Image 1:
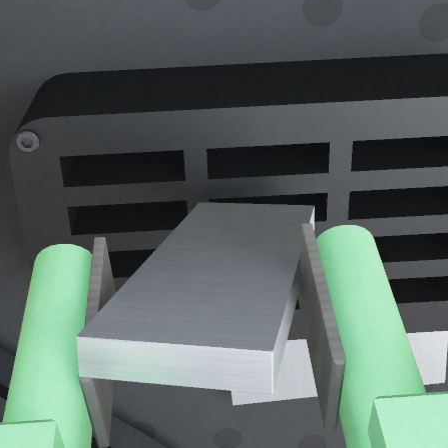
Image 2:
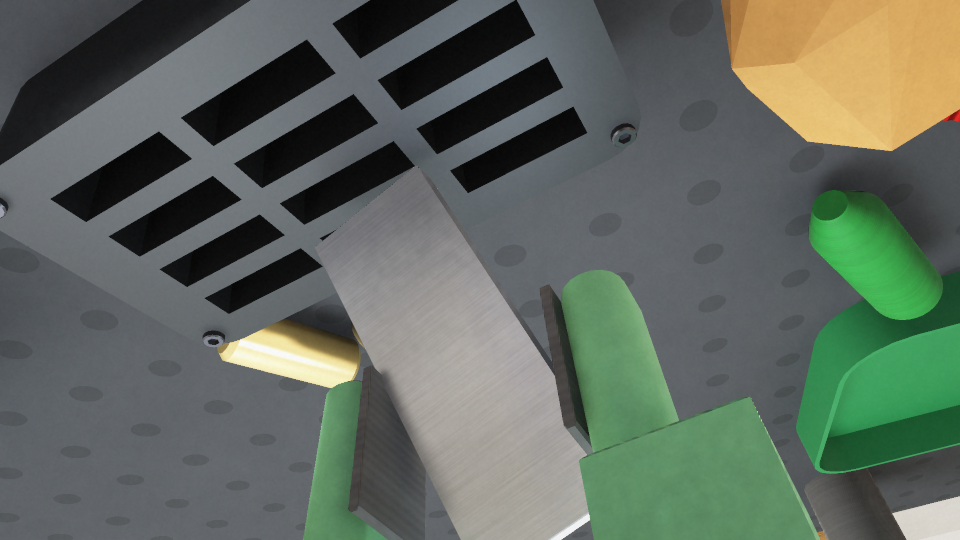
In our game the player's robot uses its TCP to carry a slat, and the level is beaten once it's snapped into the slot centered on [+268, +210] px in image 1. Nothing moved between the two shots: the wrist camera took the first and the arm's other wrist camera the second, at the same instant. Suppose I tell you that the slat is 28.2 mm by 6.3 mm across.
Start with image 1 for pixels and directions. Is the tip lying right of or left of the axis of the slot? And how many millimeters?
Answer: 3.3 mm left
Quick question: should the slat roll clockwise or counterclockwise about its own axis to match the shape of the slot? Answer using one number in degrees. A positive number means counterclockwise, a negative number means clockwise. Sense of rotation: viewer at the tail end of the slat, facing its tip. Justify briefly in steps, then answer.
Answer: Across its tip, its midline runs from [200, 214] to [314, 218]
Matched to the slot, that would run from [199, 213] to [314, 218]
So it's rolled about 1° counterclockwise
Final answer: -1
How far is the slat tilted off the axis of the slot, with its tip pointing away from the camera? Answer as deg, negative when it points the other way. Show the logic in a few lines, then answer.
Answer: Tip at [256, 216]
50 mm back along its center line: [211, 294]
If it were straight, that would be at [285, 356]
The difference has a component of 64.1 px towards the camera
At about 4.46 px/mm, that's 64.1 / 4.46 = 14.4 mm
Its tail end leans asin(14.4 / 50) = 17° that way, so its tip points away from the camera
Final answer: 17
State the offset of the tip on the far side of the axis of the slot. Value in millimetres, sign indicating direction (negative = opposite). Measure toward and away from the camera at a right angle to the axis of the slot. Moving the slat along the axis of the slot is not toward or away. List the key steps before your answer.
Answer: Image 1: tip at [256, 216], slot at [268, 210]
Image 2: tip at [372, 212], slot at [346, 184]
Let g be the gap along the axis, d the offset away from image 1's camera, and s the offset to the right in image 1
s ≈ -3.3 mm
In image 1 it looks 0.7 mm out along the axis: 0.51 g + 0.86 d + 0.02 s = 0.7
In image 2 it looks 5.9 mm out along the axis: 0.67 g - 0.52 d + 0.53 s = 5.9
Solving: g = 8.3 mm, d = -4.0 mm
Final answer: -4.0
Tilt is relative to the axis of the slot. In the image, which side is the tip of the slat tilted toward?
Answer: Right
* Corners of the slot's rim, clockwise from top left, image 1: [208, 199], [327, 192], [326, 221], [210, 227]
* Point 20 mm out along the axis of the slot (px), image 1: [278, 253]
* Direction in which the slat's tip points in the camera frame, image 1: [0.22, -0.22, 0.95]
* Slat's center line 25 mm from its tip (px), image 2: [422, 299]
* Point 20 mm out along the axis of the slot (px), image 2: [349, 251]
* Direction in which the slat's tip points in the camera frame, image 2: [-0.48, -0.73, 0.49]
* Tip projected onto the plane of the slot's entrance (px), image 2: [370, 186]
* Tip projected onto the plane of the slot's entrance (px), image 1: [252, 199]
